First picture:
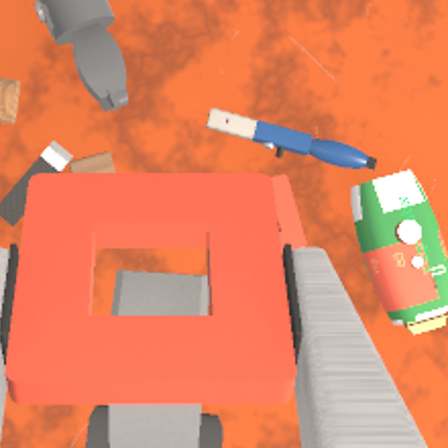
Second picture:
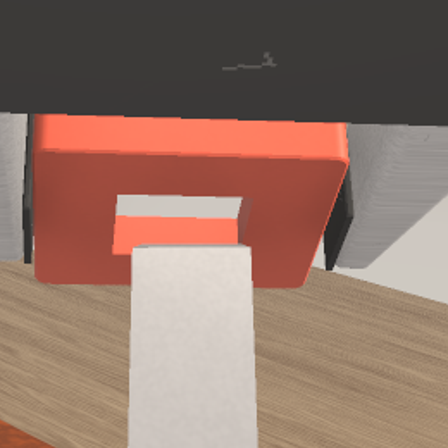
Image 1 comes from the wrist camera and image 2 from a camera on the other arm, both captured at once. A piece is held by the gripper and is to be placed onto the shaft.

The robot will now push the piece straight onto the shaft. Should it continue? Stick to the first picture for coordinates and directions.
No. Tilt the piece's tail end 2° to the far side, pivoting on its leading end. Roll it 4° clockwise, as seen from its tail end. Shift the piece 1 mm right and 2 mm to the far side. Then slide it straight on.

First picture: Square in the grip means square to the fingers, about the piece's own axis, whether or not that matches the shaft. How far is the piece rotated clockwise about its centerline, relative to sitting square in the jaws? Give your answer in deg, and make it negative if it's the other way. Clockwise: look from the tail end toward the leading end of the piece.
0
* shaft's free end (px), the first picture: (160, 303)
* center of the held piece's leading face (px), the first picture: (150, 292)
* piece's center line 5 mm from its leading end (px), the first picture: (150, 270)
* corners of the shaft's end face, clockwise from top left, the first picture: (123, 270), (201, 275), (198, 338), (115, 332)
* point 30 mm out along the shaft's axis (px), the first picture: (164, 151)
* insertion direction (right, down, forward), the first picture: [-0.01, 0.74, 0.67]
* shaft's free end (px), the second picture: (191, 266)
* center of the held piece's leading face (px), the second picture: (180, 226)
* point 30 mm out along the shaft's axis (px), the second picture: (189, 72)
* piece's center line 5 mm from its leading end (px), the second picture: (180, 191)
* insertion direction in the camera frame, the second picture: [0.01, 0.80, -0.59]
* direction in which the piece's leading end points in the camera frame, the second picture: [0.02, 0.83, -0.56]
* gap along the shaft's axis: 5 mm
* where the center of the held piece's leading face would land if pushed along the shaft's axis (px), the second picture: (180, 259)
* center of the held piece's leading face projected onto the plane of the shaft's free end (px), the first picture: (150, 312)
